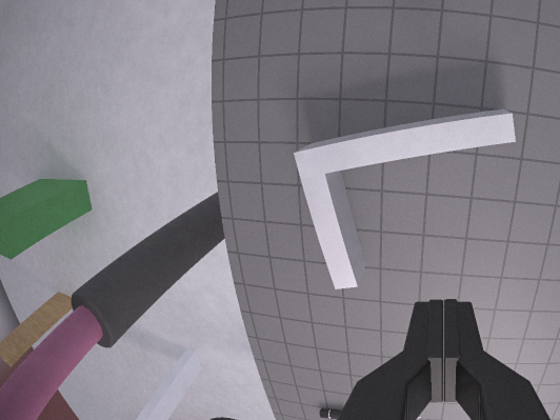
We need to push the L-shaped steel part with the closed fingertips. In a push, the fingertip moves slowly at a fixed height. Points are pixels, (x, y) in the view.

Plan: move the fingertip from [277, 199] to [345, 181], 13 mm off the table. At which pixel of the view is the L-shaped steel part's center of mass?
[375, 174]

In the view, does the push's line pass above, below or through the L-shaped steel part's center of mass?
Through it

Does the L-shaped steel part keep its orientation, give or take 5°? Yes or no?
Yes
